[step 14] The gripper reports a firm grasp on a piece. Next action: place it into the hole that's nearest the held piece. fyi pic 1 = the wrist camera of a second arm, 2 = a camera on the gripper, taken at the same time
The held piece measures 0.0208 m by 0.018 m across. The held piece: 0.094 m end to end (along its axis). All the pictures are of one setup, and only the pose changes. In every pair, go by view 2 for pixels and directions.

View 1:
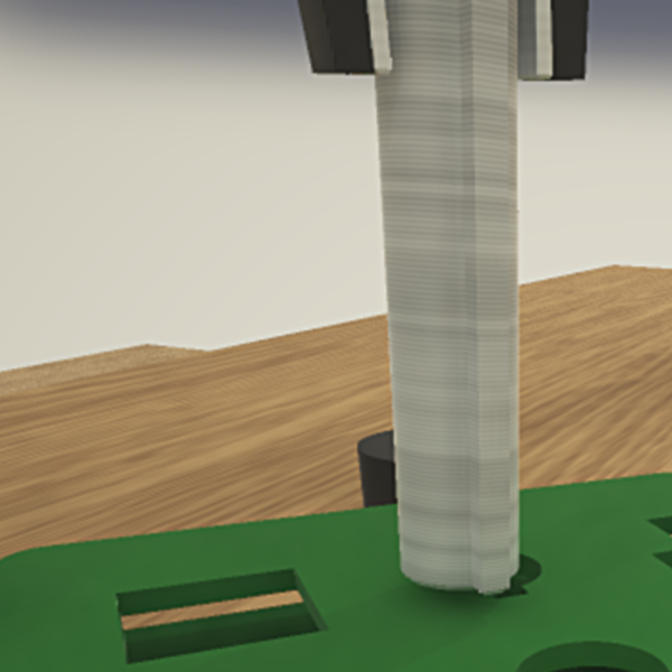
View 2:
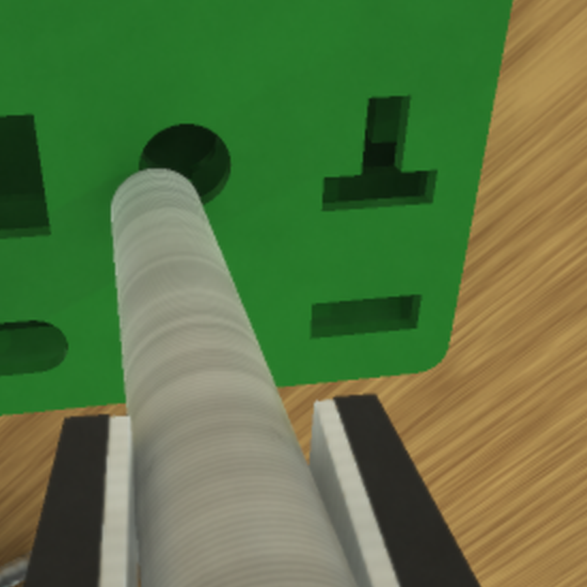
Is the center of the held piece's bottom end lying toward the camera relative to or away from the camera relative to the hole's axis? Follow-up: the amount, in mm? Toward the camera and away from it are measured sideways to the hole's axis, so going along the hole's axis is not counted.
Away, 6 mm
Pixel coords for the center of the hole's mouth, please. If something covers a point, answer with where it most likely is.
[185, 167]
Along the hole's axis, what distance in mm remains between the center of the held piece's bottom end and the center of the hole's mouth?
3 mm

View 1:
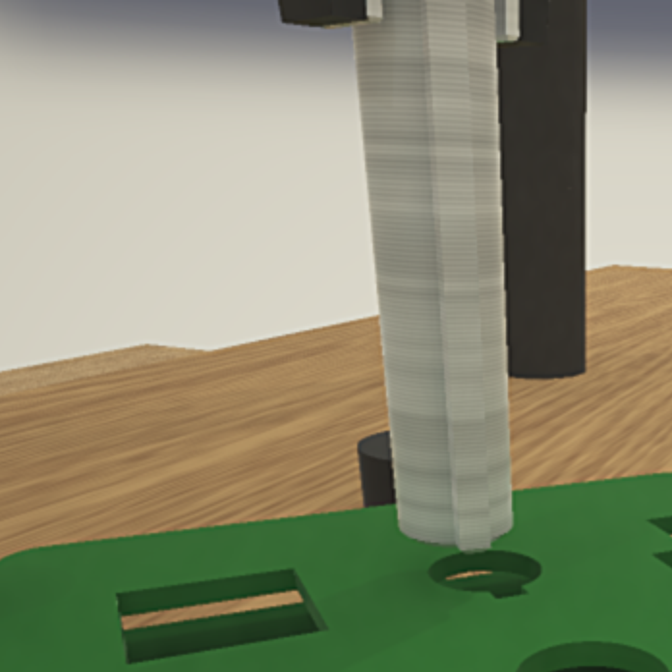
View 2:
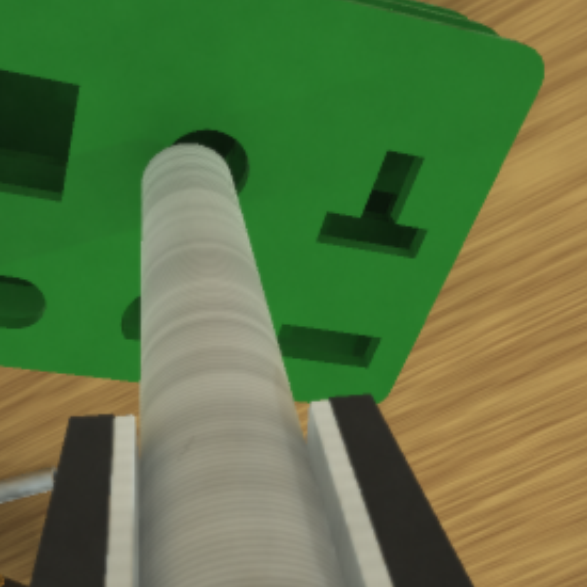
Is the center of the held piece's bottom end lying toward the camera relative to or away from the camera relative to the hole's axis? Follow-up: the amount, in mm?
Toward, 2 mm
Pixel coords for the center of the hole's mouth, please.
[205, 171]
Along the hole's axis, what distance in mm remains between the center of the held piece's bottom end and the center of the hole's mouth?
8 mm
